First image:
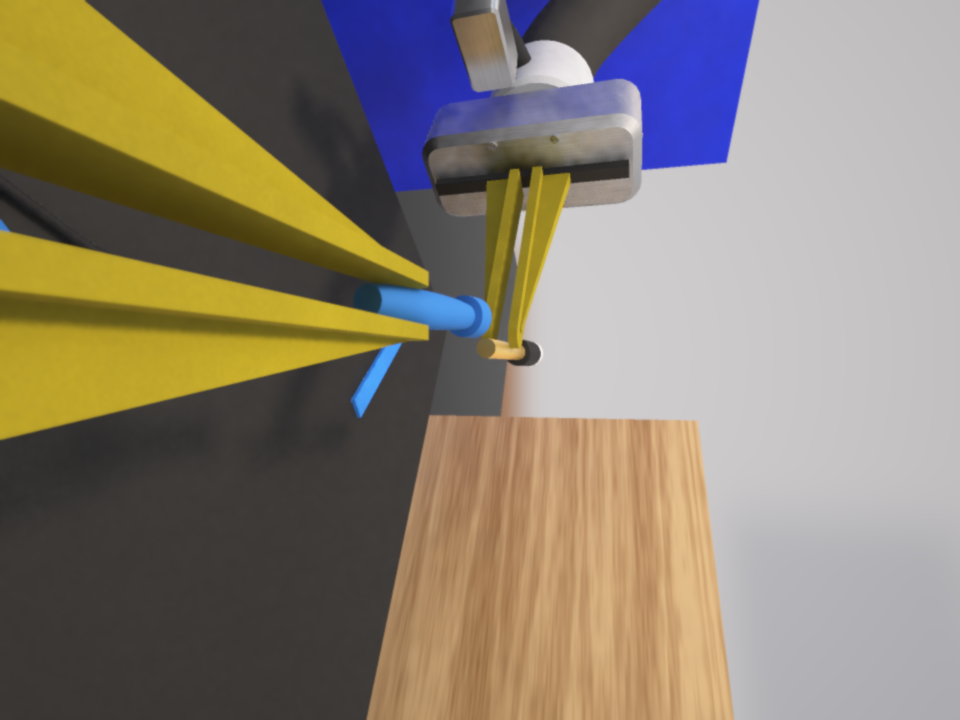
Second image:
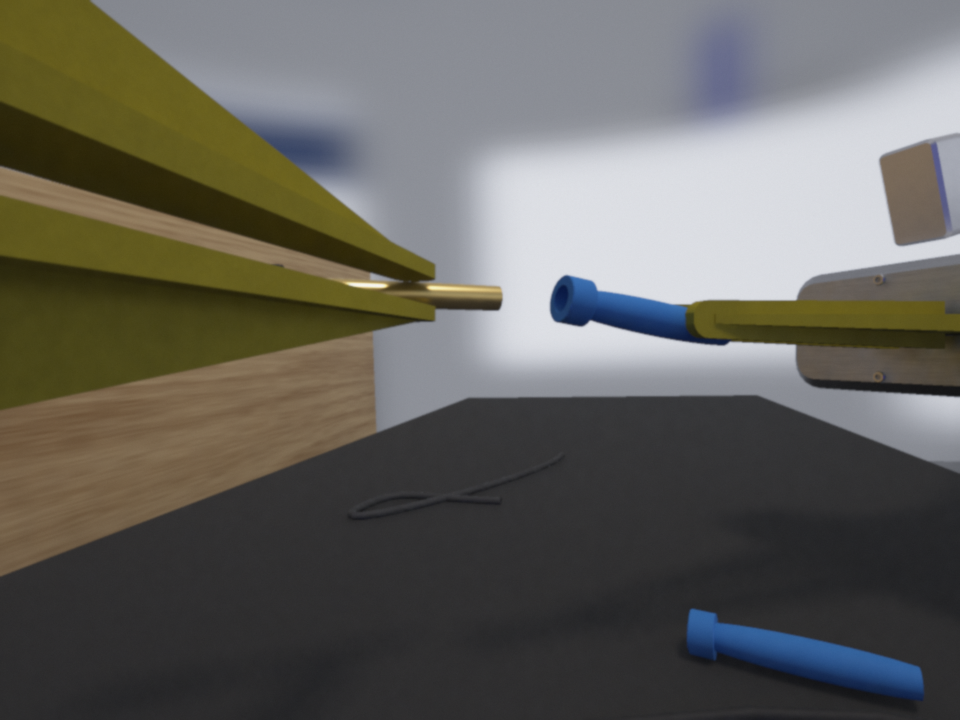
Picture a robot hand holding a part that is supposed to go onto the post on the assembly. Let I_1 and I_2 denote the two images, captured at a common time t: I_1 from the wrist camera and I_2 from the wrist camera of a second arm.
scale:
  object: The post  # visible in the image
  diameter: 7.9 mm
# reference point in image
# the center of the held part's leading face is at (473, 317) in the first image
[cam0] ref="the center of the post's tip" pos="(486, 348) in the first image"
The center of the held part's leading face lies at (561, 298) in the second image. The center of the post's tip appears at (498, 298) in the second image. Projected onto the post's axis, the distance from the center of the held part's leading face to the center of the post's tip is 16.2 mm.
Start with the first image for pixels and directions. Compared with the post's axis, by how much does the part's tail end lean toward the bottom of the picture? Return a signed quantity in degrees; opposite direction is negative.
2.8
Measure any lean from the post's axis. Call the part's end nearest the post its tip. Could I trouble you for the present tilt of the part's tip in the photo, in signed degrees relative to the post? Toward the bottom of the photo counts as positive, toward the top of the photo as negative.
-2.8°
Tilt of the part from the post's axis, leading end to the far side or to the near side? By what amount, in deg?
8.2° to the near side
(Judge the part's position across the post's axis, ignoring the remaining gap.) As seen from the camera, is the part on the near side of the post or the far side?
far
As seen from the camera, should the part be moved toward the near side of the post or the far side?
near
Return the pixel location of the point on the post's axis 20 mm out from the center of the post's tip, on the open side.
(471, 346)
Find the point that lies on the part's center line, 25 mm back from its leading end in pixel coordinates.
(440, 312)
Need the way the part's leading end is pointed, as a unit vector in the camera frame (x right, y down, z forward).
[0.42, 0.01, 0.91]
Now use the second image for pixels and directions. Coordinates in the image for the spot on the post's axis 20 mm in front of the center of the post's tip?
(555, 300)
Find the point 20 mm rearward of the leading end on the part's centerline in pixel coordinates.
(616, 310)
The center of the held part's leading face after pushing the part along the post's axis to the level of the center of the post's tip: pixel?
(511, 296)
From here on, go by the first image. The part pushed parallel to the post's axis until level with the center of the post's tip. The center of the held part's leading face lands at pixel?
(484, 321)
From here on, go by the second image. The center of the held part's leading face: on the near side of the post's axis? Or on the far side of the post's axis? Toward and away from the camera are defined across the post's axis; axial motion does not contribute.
Near side
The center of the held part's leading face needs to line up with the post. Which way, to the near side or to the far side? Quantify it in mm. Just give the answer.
10.6 mm to the far side
